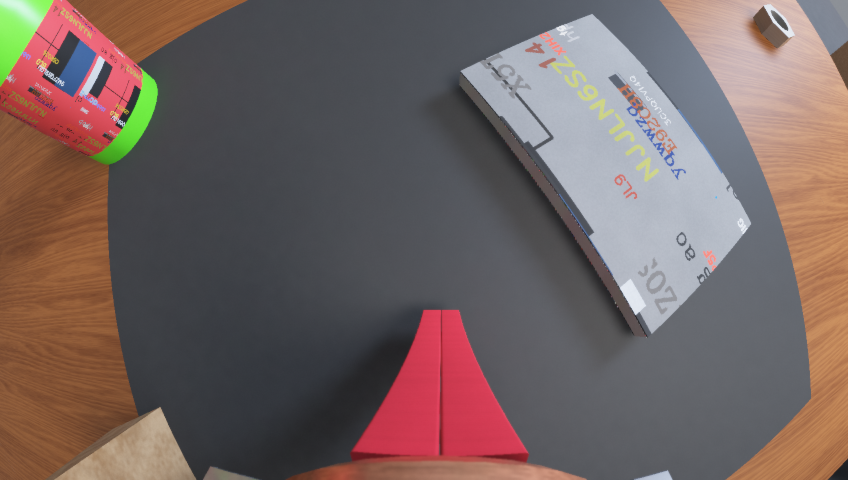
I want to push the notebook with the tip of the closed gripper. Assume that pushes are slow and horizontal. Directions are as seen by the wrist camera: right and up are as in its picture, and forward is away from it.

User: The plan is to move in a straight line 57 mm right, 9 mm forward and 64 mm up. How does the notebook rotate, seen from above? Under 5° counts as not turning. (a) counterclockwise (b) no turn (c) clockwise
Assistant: c
